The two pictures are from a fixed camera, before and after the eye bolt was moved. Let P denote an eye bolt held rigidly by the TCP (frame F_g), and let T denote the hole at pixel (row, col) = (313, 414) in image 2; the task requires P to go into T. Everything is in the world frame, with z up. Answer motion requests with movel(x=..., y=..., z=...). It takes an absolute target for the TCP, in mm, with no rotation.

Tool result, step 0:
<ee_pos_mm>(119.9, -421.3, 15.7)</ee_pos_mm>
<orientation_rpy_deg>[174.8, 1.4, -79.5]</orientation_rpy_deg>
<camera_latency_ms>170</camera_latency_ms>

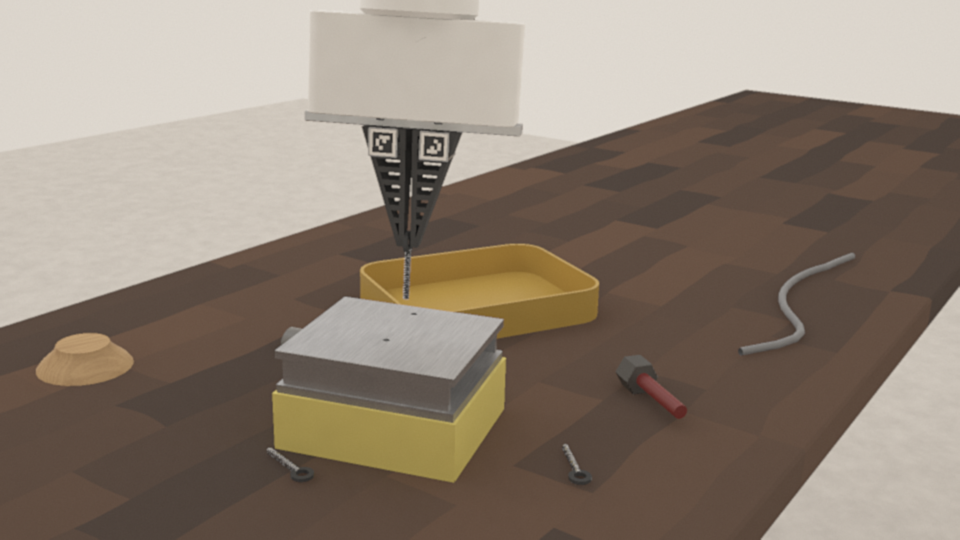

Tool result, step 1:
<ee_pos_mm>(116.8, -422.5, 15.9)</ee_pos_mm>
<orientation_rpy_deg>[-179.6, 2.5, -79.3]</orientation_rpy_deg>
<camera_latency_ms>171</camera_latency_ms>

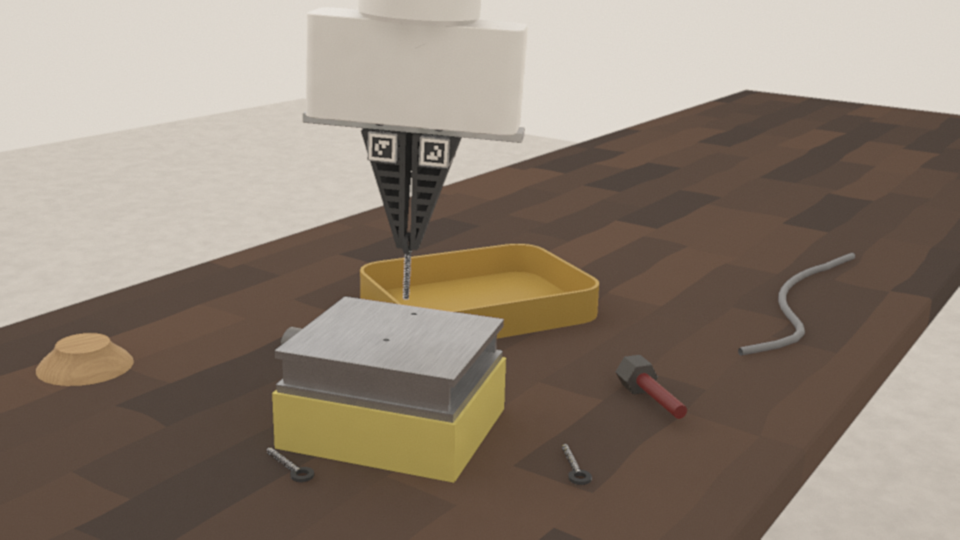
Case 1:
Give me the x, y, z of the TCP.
(116.8, -422.5, 15.9)
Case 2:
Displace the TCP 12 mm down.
movel(x=116.8, y=-422.5, z=3.9)
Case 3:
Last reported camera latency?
171 ms
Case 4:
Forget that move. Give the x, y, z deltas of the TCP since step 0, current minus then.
(-3.1, -1.2, 0.2)
